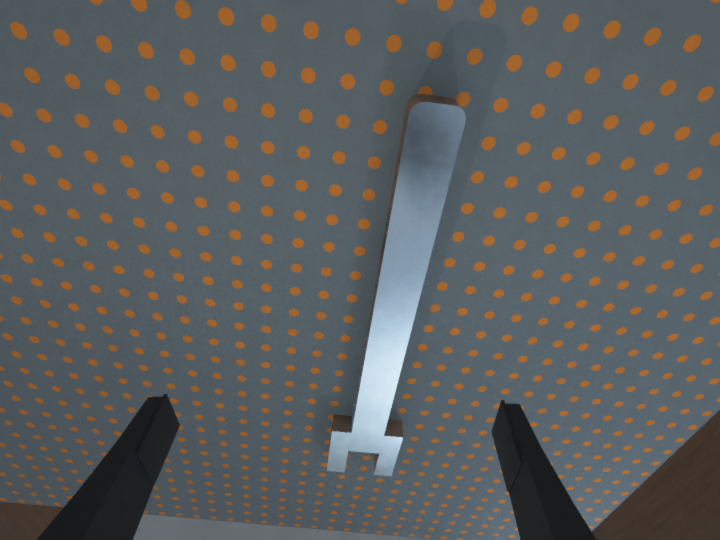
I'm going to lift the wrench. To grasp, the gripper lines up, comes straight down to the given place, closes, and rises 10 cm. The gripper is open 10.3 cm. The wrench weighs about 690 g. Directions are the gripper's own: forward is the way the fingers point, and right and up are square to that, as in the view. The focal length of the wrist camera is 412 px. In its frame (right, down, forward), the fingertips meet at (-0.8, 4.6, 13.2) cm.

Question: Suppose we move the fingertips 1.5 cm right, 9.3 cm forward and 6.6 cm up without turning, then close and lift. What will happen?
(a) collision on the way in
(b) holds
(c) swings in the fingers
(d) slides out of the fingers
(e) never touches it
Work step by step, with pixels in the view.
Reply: Open fingertips: (257, 119) and (508, 121)
Their height above the table: 0.3 cm
Way in: clear.
The fingers overlap it by 1.0 cm from their tips.
Width at the pads: 2.2 cm
Once gripped, the pads press on it head-on.
Weight: about 690 g
Center of mass: (382, 356), 13.7 cm horizontally from the middle of where it's gripped
That's more twist than the pads can resist.
Answer: c

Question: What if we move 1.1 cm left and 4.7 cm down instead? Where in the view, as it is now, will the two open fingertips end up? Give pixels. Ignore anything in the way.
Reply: (177, 483) and (443, 489)

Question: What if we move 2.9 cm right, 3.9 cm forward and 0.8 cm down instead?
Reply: (286, 341) and (540, 345)
